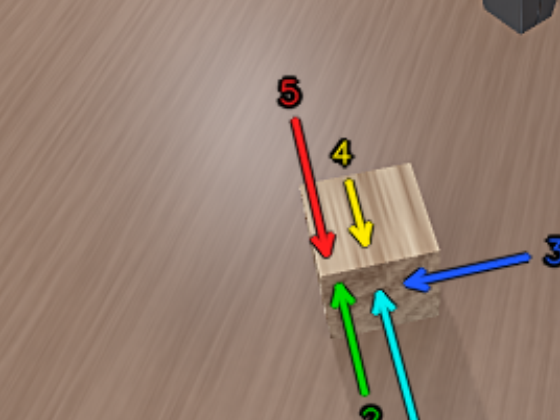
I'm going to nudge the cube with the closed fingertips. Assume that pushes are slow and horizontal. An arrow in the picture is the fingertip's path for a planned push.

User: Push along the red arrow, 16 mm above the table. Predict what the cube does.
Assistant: It slides, and turns counterclockwise by about 35° (seen from above).
